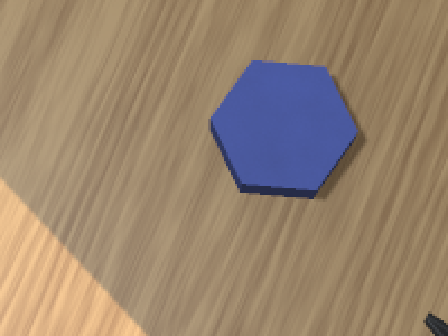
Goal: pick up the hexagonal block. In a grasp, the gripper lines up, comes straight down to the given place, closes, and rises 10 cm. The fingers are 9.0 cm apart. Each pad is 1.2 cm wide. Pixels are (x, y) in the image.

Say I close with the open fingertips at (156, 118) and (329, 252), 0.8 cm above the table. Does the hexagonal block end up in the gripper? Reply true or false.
false
